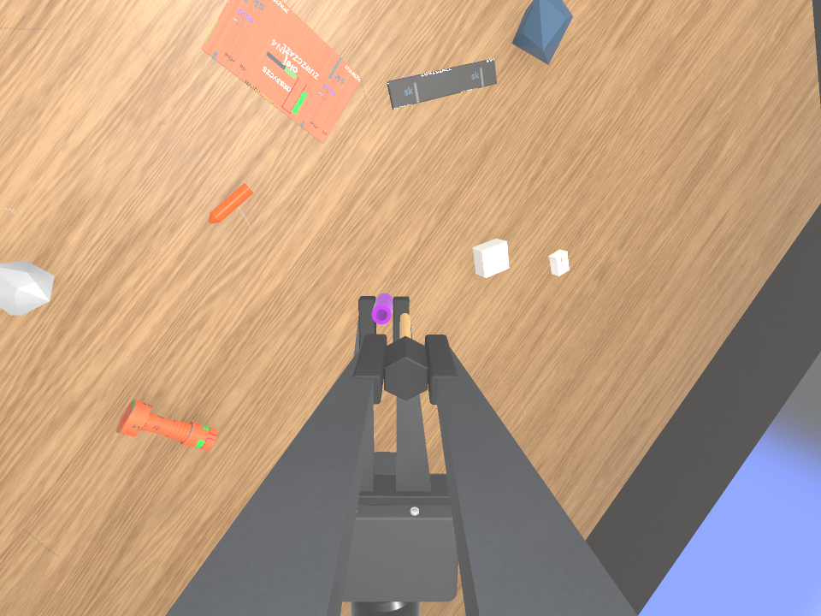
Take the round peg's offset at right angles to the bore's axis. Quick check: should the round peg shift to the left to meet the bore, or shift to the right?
It should shift to the left.
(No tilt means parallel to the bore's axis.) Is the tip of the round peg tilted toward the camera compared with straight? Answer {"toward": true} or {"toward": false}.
{"toward": true}
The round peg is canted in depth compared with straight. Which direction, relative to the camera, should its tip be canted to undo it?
Away from the camera
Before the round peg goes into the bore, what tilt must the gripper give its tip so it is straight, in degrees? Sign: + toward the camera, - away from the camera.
-5.2°
